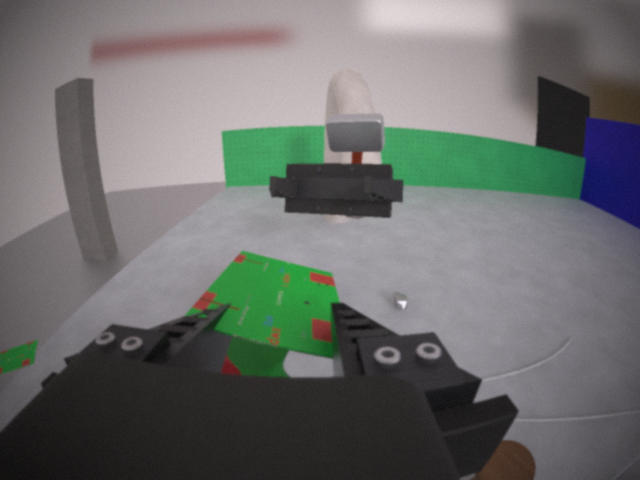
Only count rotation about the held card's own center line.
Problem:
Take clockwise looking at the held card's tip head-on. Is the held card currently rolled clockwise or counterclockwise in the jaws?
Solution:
Counterclockwise
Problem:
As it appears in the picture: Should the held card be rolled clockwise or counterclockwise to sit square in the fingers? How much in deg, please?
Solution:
Counterclockwise, 16°
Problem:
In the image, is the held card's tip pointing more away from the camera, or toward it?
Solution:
Away
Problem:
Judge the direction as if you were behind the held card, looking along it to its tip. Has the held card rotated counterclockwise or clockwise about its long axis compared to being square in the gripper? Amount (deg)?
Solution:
Clockwise, 16°
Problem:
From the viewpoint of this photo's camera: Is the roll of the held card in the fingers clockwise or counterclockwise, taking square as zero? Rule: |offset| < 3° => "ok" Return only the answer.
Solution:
Clockwise
